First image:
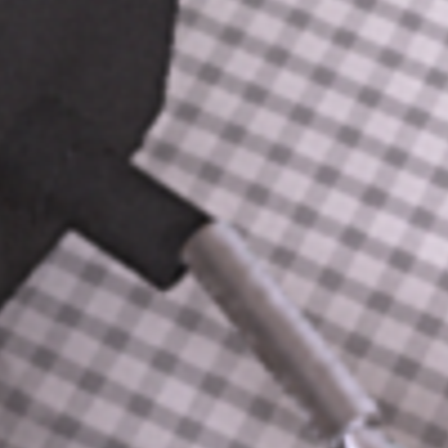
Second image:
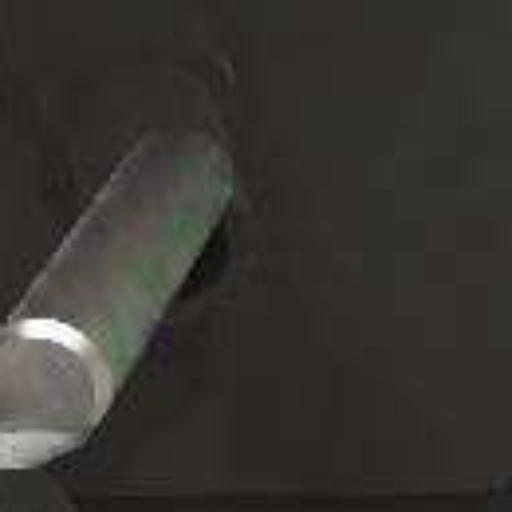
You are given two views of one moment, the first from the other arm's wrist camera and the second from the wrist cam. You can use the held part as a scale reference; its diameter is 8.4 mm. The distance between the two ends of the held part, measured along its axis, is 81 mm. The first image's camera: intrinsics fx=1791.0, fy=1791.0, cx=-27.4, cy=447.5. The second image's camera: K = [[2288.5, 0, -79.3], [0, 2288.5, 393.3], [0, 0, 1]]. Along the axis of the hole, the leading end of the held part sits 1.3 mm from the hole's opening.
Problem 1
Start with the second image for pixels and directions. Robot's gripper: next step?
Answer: Tilt the held part's back end 18 deg to the right and 10 deg further from the camera, pivoting on its leading end. Move the held part 0.20 cm to the left and 0.71 cm further from the camera. Then push it straight in.
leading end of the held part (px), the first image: (202,237)
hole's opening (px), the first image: (189,256)
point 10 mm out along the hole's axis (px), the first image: (247,295)
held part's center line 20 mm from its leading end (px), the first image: (286,343)
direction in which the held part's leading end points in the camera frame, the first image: [-0.51, -0.76, 0.40]
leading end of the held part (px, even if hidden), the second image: (180,176)
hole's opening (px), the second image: (172,253)
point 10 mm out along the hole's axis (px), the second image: (187,319)
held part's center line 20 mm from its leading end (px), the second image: (111,281)
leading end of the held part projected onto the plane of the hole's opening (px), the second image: (178,167)
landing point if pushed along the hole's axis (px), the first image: (194,231)
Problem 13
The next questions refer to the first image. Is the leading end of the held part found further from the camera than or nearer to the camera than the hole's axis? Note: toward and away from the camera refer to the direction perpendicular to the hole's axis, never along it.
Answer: nearer
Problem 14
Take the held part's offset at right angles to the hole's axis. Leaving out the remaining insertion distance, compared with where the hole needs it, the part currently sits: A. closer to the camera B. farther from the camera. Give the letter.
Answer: A
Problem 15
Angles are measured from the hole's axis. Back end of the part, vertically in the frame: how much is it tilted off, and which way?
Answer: 16°, down
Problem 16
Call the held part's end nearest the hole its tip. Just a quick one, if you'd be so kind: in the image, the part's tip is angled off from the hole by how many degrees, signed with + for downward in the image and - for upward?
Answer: -16°
